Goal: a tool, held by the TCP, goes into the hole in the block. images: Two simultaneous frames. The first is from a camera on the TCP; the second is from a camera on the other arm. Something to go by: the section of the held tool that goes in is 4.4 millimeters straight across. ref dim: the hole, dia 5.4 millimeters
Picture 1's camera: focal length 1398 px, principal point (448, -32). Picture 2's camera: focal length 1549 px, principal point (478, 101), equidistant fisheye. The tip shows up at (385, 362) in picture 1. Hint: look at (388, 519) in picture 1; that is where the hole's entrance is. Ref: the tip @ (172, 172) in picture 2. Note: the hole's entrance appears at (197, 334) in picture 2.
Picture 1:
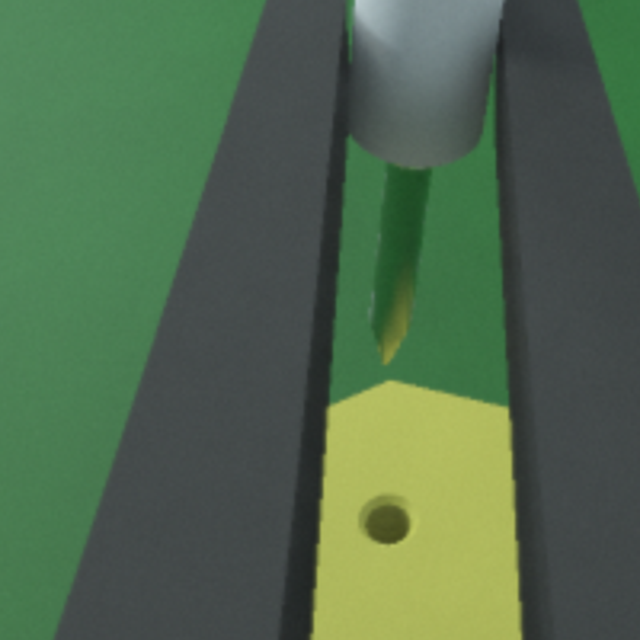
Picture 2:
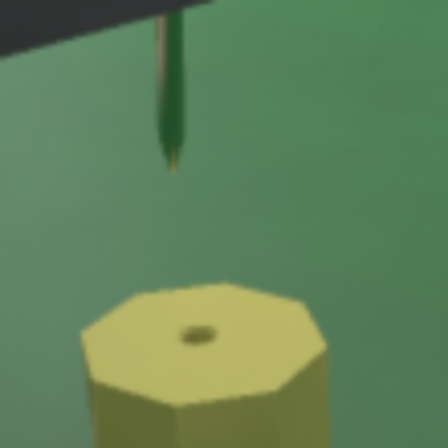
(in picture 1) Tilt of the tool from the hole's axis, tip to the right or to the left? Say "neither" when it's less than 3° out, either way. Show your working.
Tip at (385, 362)
30 mm back along its center line: (411, 144)
If it were straight, that would be at (383, 141)
The difference has a component of 28.5 px to the right
At about 10.79 px/mm, that's 28.5 / 10.79 = 2.6 mm
Its top leans asin(2.6 / 30) = 5° that way, so its tip points to the left
Answer: left
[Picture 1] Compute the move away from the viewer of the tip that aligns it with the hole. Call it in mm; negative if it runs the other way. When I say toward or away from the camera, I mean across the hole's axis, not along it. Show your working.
Picture 1: tip at (385, 362), hole at (388, 519)
Picture 2: tip at (172, 172), hole at (197, 334)
Let g be the gap along the axis, d the offset away from picture 1's camera, and s the offset to the right in picture 1
s ≈ -0.1 mm
In picture 1 it looks 15.3 mm out along the axis: 0.58 g + 0.82 d = 15.3
In picture 2 it looks 25.9 mm out along the axis: 0.88 g + 0.22 d - 0.43 s = 25.9
Solving: g = 30.0 mm, d = -2.6 mm
Answer: 2.6
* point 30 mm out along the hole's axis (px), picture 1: (386, 343)
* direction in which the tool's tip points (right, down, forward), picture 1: [-0.11, 0.83, 0.55]
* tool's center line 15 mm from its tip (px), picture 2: (170, 86)
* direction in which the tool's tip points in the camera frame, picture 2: [-0.06, 0.91, 0.41]
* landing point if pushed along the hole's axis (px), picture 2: (183, 338)
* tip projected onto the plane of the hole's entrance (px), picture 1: (387, 539)
